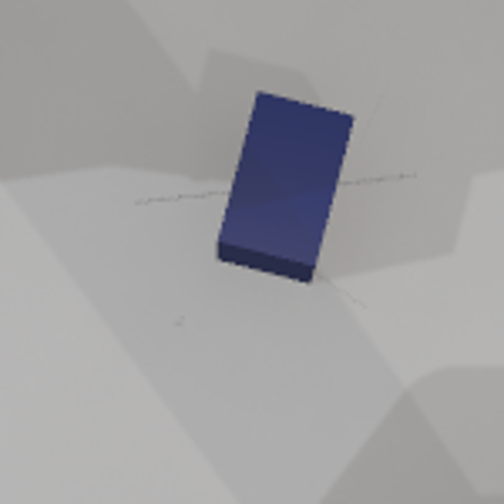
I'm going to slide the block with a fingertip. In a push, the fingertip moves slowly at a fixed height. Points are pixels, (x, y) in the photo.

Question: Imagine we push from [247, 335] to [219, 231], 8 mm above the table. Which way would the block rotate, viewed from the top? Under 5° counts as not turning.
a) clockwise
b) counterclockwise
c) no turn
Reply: a

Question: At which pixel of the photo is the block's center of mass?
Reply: [284, 189]

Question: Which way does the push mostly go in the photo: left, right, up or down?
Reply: up
